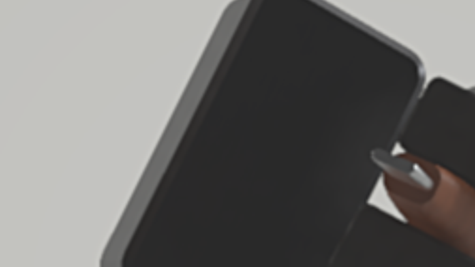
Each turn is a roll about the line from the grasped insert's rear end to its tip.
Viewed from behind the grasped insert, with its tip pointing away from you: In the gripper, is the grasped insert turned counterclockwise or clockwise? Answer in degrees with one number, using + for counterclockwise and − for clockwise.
-4
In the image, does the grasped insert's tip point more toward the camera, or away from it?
Toward
